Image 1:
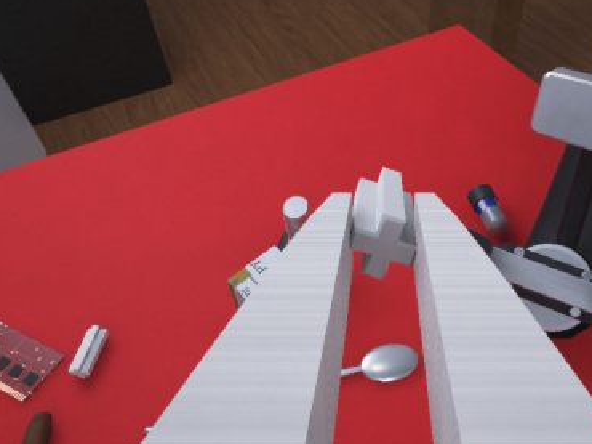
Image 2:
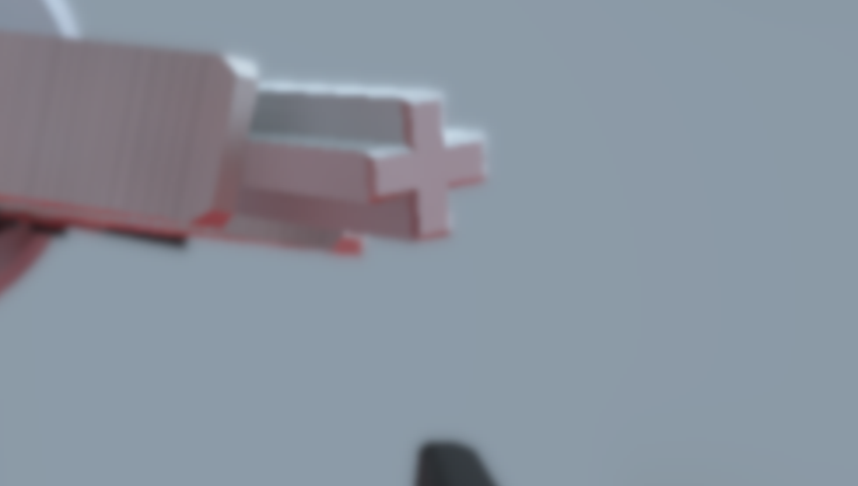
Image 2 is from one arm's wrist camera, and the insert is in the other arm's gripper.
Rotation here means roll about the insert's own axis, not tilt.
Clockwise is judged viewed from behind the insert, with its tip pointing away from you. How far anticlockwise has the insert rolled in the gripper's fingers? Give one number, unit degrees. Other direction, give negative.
-19

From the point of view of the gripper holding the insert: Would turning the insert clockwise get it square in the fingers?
no
